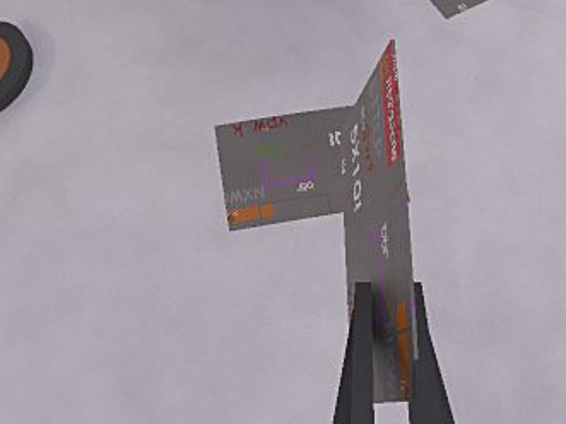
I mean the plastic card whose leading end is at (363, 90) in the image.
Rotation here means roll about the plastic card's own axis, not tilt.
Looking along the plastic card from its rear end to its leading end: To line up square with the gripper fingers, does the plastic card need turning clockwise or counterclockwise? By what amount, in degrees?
Counterclockwise, 15 degrees
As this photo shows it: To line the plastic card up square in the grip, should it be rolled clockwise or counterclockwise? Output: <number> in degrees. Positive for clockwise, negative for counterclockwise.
-15
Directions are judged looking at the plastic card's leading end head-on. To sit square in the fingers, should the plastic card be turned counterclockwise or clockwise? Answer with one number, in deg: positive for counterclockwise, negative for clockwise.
-15
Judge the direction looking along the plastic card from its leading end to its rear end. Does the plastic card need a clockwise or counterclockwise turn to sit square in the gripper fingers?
Clockwise
